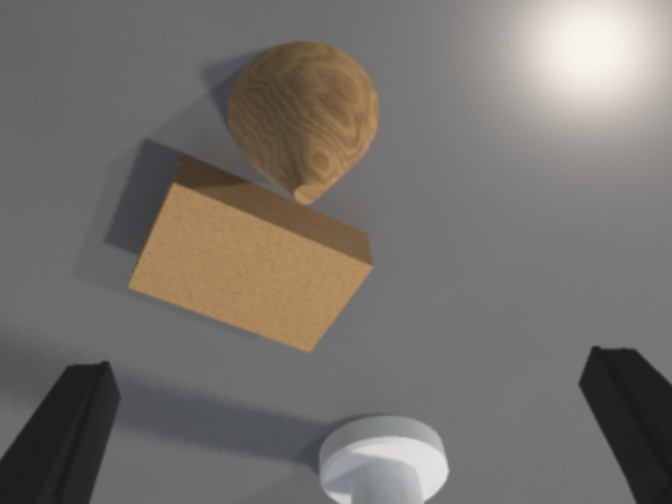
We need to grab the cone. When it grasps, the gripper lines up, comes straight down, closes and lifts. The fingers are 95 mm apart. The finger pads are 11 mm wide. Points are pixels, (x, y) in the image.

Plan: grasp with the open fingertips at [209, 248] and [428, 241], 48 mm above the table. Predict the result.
The fingers miss it, and close on air.
